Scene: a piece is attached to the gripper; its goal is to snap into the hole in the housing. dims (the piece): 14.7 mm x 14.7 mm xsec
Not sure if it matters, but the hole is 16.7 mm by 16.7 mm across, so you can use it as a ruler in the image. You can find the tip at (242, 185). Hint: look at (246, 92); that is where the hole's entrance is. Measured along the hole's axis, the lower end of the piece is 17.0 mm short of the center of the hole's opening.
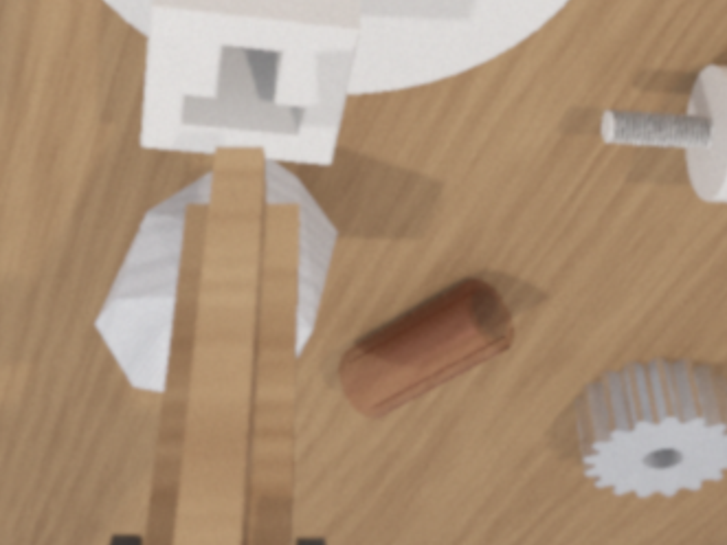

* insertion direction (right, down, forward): [-0.05, -0.67, 0.74]
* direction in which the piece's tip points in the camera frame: [-0.06, -0.62, 0.78]
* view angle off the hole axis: 46.3 degrees
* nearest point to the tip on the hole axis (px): (238, 187)
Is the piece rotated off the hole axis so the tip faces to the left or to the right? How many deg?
left, 0.3 degrees
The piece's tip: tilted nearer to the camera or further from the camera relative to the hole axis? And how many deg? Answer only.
further, 3.6 degrees
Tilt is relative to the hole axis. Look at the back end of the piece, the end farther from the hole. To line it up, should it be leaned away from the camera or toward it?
Away
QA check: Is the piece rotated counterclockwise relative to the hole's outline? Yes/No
Yes
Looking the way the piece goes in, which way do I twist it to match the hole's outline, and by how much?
Clockwise, 8.2°
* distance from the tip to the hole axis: 0.8 mm
